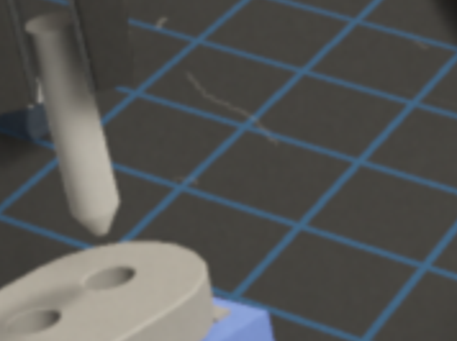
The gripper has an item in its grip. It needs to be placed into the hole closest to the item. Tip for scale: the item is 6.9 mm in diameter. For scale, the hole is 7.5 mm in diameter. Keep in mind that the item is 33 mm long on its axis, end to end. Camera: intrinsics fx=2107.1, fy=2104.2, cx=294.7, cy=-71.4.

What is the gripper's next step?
Tilt the item's tail end 5 degrees away from the camera, pivoting on its tip. Shift the item 1.4 mm toward the camera. Then guide it straight in.
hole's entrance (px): (108, 277)
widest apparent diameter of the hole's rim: 53 px
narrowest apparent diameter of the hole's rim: 21 px
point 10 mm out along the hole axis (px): (94, 213)
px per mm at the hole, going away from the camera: 2.8
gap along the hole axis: 6.5 mm
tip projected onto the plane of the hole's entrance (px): (110, 273)
